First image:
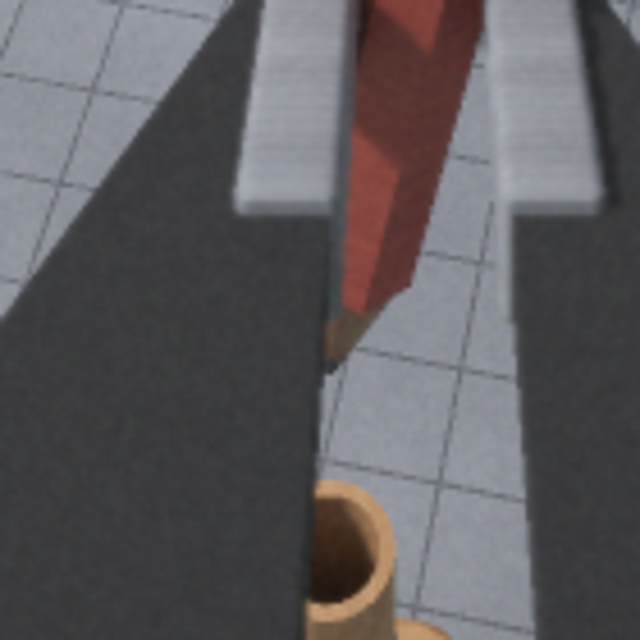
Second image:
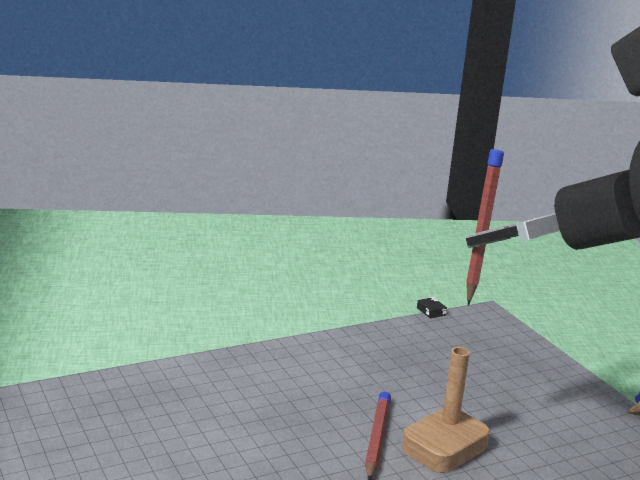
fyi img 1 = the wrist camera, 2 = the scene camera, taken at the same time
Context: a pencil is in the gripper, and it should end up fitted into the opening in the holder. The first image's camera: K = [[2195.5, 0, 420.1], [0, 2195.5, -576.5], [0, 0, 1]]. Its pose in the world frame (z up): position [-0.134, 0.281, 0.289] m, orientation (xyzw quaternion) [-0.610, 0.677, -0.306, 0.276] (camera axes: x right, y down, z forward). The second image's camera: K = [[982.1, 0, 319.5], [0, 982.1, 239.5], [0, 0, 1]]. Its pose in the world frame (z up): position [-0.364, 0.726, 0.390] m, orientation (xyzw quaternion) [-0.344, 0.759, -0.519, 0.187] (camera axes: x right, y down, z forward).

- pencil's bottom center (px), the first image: [329, 370]
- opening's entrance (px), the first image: [327, 548]
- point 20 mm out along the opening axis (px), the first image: [320, 442]
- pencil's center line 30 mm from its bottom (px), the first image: [391, 122]
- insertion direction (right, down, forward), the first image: [0.00, 0.75, 0.66]
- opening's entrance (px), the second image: [460, 351]
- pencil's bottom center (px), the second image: [468, 305]
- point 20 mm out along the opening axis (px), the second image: [464, 322]
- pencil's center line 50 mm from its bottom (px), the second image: [483, 225]
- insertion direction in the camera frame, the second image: [-0.07, 0.92, 0.39]
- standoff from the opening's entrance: 31 mm
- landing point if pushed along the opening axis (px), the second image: [461, 350]
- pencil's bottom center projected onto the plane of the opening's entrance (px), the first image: [339, 545]
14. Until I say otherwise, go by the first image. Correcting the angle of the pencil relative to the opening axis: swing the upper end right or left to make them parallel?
left
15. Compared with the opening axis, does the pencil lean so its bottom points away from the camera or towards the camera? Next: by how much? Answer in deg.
towards, 4 degrees
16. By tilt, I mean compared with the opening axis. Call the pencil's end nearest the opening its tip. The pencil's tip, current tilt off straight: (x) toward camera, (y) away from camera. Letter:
x
